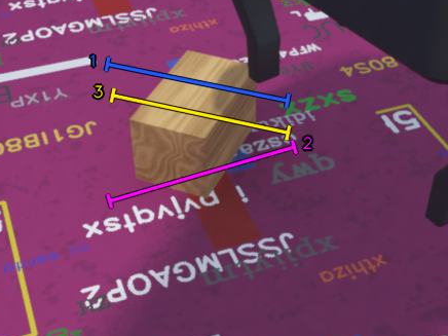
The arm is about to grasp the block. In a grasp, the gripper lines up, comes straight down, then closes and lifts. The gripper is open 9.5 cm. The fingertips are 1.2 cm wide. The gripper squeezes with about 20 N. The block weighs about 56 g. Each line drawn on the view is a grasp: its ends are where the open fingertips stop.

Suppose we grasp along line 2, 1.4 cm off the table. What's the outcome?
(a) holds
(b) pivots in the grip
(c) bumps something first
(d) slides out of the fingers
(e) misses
d
